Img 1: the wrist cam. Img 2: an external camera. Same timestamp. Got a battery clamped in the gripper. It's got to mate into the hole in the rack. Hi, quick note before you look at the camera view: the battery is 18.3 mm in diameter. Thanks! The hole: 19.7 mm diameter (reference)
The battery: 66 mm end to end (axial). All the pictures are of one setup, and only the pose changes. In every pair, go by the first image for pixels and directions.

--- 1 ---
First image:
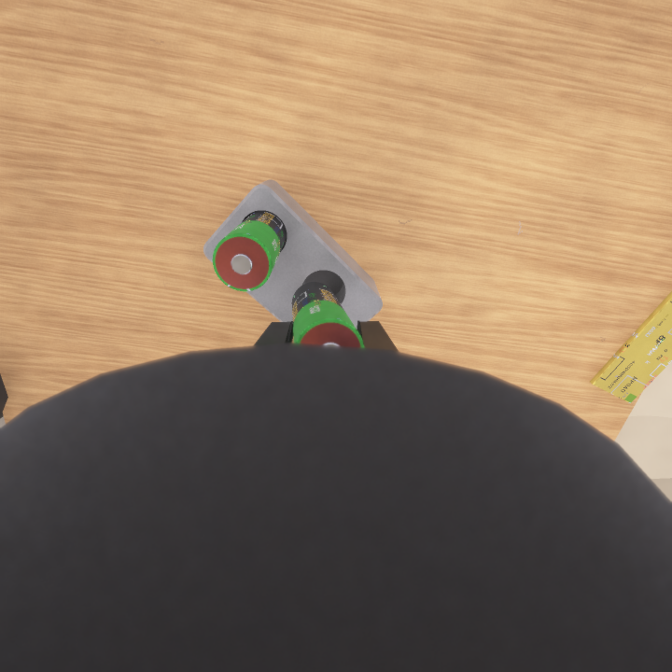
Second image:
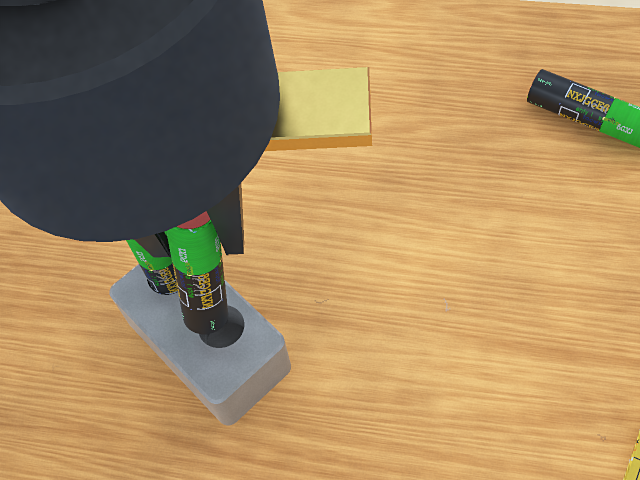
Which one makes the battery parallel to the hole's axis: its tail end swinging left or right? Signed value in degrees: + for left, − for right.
4.7

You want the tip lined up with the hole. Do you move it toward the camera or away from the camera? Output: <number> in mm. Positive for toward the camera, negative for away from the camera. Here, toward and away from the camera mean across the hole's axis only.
1.1

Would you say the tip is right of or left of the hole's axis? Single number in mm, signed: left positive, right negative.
4.0

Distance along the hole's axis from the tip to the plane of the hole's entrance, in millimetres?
12.7 mm

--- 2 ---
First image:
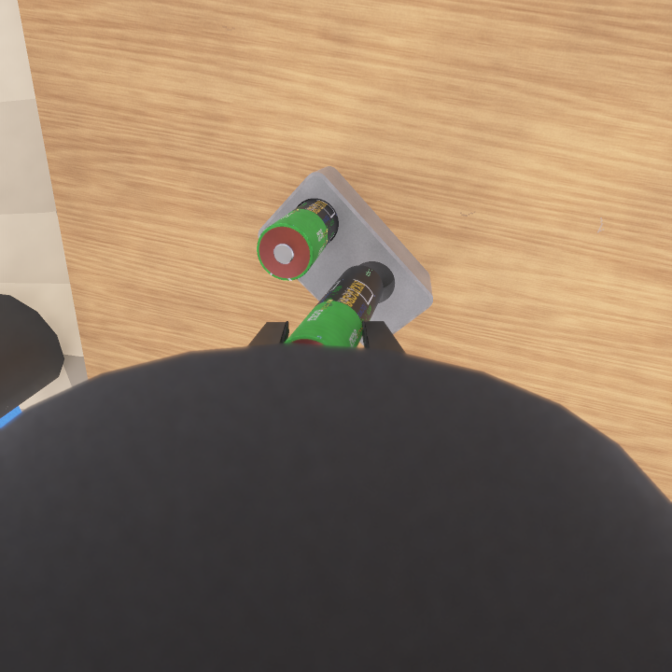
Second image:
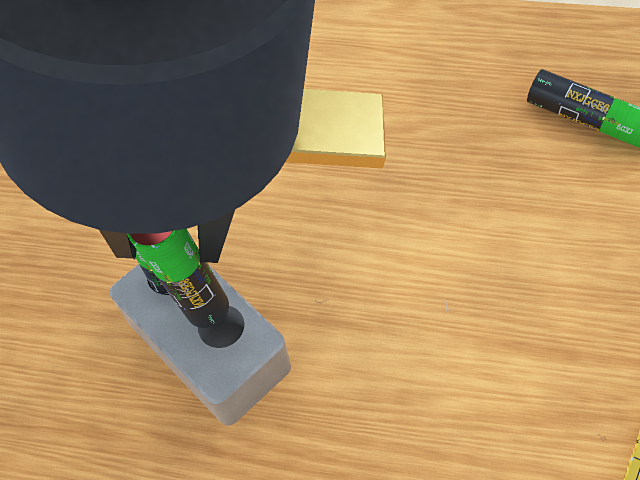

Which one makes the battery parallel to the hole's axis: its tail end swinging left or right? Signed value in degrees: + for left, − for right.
-6.0

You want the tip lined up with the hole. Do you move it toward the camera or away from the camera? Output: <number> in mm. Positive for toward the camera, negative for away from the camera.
-1.8

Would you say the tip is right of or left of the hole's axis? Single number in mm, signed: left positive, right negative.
4.1

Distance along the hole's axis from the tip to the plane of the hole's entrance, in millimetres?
12.5 mm
